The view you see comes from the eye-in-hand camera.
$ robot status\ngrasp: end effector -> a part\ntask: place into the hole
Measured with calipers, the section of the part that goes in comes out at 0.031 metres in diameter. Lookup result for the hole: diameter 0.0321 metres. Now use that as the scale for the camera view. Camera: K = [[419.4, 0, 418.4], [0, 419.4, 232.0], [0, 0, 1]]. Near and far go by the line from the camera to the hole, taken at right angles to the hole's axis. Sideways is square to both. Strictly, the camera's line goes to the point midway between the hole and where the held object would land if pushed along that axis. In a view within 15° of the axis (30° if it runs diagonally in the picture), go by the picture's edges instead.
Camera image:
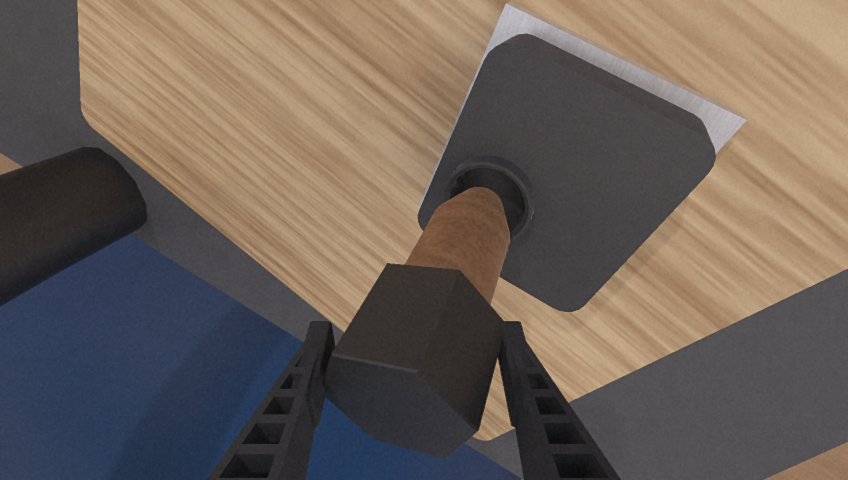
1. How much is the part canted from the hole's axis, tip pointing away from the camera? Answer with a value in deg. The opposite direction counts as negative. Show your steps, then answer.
If it were straight, the part would be seen about 32° from end-on
It's seen about 37° from end-on
Its tail end leans 37 - 32 = 5° away from the camera, so its tip points towards the camera
Answer: -5

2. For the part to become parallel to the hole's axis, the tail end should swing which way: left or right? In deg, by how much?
Left, 6°

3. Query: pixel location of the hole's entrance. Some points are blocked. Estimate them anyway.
(484, 205)

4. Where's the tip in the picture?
(481, 205)

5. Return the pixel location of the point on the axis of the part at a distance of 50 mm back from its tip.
(444, 290)

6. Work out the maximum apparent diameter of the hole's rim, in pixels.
78 px

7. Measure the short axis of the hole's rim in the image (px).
66 px

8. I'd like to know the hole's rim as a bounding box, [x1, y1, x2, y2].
[448, 169, 523, 239]

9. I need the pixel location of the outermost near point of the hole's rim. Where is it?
(504, 176)

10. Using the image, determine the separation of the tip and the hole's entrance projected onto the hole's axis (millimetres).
1.3 mm

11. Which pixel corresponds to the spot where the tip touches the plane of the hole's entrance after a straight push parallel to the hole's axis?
(481, 204)

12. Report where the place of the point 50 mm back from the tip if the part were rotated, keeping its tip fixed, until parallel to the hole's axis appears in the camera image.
(436, 274)

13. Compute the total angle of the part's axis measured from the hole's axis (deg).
7°
